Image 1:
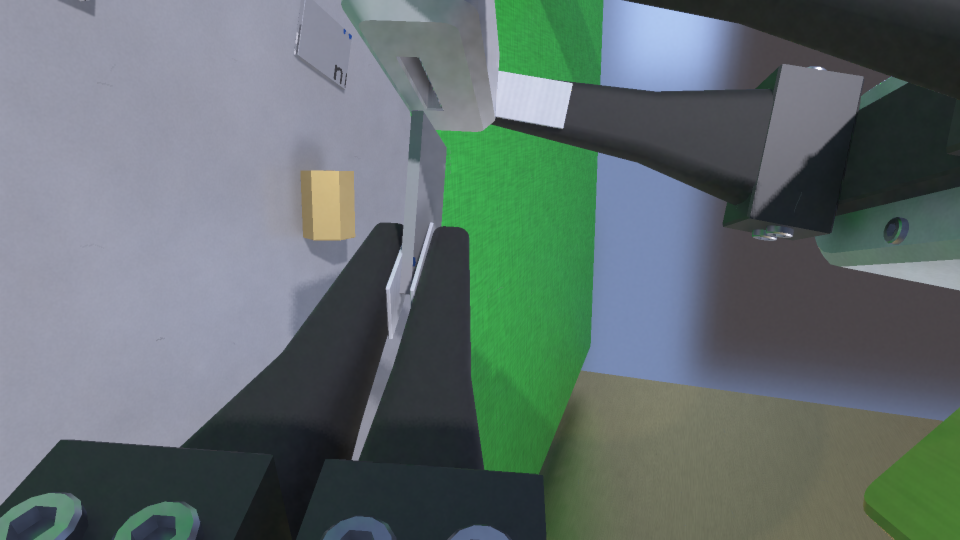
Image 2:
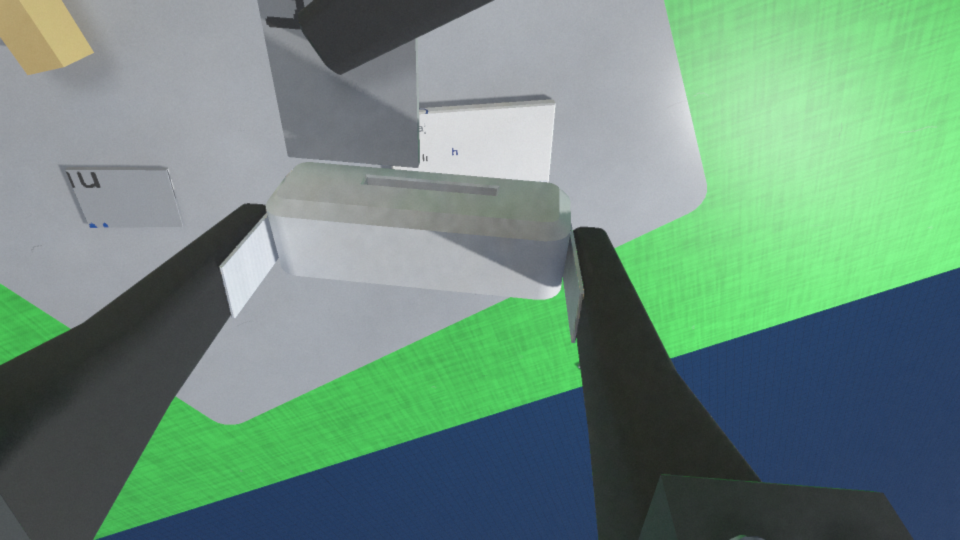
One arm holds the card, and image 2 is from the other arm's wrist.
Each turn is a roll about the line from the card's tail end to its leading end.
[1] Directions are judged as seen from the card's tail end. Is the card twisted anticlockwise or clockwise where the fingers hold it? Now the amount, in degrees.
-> anticlockwise, 5°
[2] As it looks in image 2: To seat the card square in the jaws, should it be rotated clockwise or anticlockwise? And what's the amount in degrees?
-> clockwise, 5°
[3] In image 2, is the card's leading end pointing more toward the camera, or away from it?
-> away
